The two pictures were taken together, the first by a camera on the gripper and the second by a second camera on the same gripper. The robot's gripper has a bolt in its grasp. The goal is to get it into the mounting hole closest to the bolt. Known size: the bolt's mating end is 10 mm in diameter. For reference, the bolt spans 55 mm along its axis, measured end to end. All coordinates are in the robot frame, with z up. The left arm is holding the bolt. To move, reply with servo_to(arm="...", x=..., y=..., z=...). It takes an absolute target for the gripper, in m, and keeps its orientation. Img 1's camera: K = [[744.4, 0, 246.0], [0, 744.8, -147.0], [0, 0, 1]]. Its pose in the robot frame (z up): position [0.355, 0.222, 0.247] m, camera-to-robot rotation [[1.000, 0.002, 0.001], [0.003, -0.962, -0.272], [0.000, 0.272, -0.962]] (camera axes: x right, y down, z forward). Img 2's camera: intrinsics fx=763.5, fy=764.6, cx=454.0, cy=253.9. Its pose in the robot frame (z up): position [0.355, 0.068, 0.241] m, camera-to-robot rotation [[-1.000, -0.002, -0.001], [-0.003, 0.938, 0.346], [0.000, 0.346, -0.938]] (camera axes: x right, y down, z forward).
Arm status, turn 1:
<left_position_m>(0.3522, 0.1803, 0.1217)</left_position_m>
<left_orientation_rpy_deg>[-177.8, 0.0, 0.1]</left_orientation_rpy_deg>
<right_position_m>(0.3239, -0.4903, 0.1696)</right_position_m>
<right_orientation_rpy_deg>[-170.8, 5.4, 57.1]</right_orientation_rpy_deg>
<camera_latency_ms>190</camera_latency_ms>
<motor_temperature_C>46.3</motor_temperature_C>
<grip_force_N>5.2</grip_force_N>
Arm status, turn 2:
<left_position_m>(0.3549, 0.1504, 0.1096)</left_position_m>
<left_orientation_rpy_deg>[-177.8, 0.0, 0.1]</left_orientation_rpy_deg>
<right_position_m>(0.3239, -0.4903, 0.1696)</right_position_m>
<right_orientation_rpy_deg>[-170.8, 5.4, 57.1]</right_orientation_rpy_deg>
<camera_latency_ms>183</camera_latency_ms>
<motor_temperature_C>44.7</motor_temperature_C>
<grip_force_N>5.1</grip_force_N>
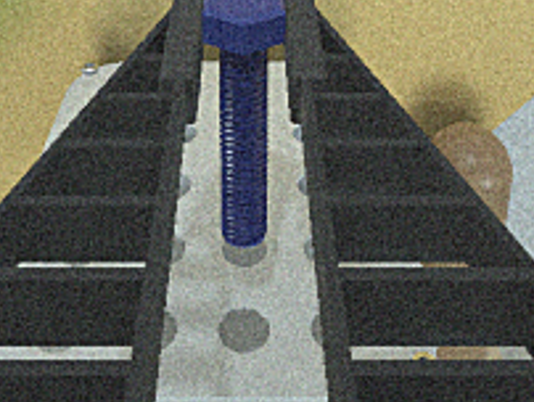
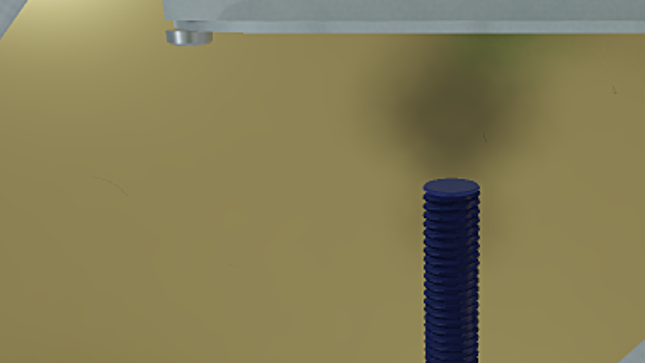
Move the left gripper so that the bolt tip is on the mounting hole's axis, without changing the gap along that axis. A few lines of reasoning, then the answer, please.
Now at (0.3549, 0.1504, 0.1096)
Move by (0.0000, 0.0000, -0.0001)
x: 0.3549 + 0.0000 = 0.3549
y: 0.1504 + 0.0000 = 0.1504
z: 0.1096 - 0.0001 = 0.1095
So: servo_to(arm="left", x=0.3549, y=0.1504, z=0.1095)
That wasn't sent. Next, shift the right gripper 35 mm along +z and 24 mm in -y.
servo_to(arm="right", x=0.3239, y=-0.5143, z=0.2046)
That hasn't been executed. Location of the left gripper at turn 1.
(0.3522, 0.1803, 0.1217)
